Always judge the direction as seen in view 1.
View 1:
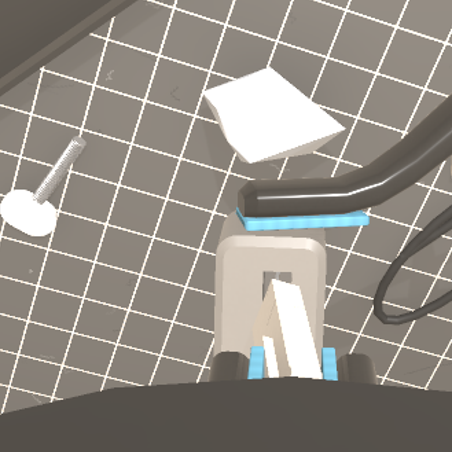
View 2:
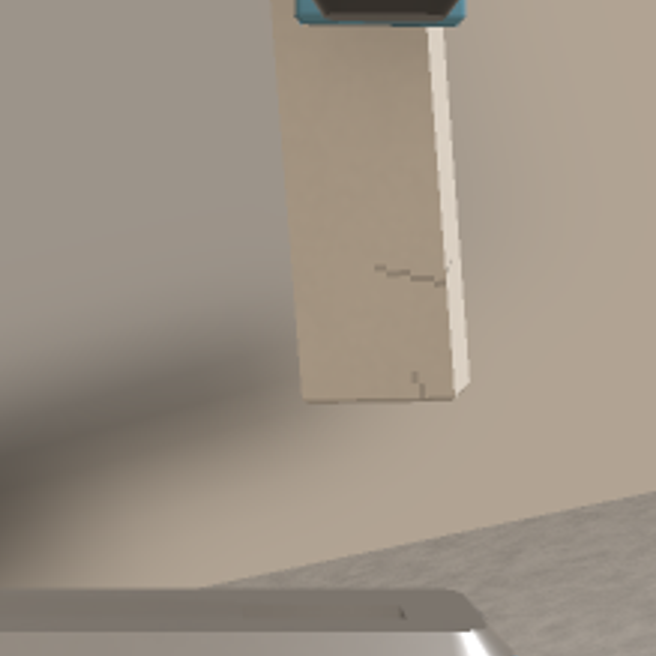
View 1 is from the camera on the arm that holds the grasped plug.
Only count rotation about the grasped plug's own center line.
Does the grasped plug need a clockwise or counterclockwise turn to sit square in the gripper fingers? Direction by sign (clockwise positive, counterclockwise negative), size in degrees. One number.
-20
